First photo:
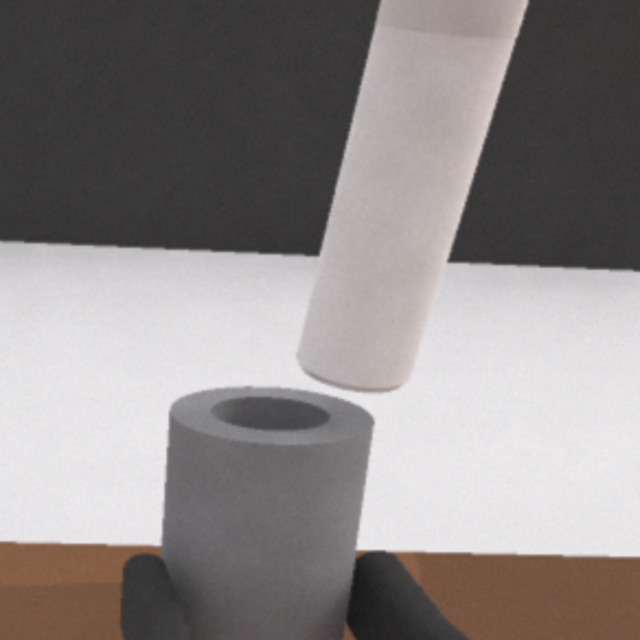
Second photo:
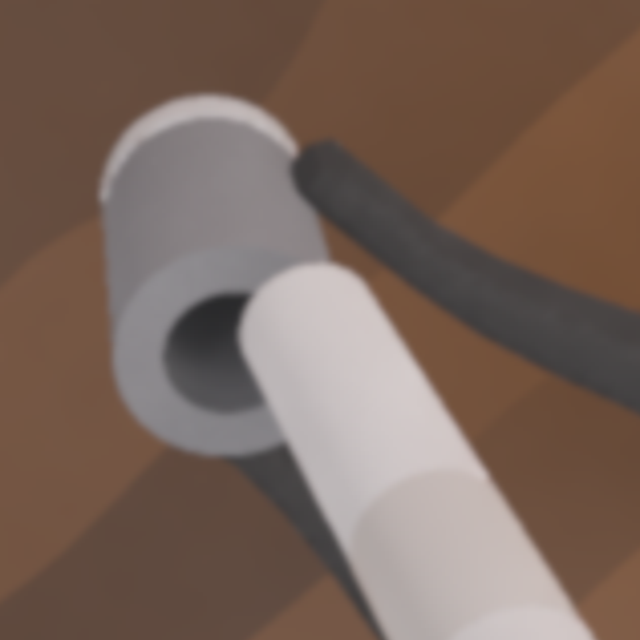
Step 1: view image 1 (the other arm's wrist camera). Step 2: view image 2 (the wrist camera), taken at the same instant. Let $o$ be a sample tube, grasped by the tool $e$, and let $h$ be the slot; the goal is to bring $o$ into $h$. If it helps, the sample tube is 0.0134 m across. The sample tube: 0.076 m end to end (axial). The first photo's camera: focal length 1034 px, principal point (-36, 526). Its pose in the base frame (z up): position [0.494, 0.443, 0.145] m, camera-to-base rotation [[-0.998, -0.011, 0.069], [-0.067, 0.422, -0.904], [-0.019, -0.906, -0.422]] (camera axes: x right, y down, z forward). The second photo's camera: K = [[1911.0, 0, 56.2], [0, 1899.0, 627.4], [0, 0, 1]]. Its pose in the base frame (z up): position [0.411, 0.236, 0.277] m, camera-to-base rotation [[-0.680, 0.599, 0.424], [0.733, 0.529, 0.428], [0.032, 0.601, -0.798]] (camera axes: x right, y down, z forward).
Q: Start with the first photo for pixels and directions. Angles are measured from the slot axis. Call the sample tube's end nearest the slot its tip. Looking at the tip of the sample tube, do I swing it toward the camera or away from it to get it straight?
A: Toward
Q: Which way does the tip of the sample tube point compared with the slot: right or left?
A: Left
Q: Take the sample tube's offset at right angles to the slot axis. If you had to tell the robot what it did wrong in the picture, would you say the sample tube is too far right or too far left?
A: I'd say it's too far right.
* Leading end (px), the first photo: (350, 372)
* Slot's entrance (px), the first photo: (269, 413)
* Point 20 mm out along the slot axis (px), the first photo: (286, 247)
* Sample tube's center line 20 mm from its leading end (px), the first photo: (396, 205)
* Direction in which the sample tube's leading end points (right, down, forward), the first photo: [-0.06, 0.85, 0.53]
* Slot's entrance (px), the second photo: (231, 354)
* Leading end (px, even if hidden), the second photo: (304, 321)
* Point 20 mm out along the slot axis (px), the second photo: (249, 452)
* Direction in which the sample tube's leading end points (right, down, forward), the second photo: [-0.17, -0.61, 0.78]
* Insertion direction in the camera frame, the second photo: [-0.01, -0.59, 0.81]
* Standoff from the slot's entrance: 5.3 mm
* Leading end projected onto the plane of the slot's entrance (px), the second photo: (298, 297)
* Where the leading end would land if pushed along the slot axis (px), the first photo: (345, 414)
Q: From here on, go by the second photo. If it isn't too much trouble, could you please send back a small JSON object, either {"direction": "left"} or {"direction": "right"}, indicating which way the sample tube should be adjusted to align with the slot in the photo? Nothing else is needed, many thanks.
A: {"direction": "left"}
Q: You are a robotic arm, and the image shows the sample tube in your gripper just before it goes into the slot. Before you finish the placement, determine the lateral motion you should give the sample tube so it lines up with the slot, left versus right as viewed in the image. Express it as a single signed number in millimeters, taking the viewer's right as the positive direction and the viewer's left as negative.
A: -7.8 mm
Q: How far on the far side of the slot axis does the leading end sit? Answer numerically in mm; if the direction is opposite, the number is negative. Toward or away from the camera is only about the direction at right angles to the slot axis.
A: -4.6
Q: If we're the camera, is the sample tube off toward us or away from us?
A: toward us
